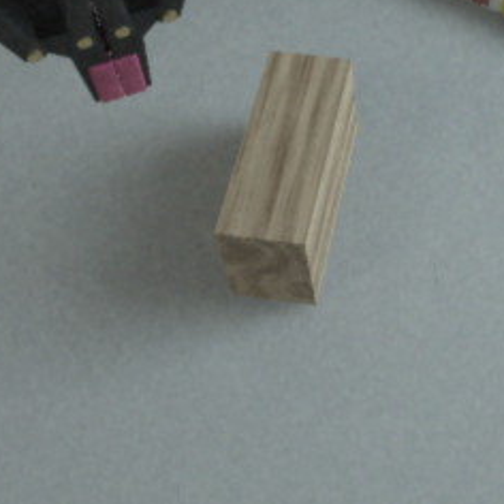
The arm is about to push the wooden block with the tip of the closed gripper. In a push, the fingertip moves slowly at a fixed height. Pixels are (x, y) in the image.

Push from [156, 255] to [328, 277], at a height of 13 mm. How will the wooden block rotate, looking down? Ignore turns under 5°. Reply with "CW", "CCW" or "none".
CCW
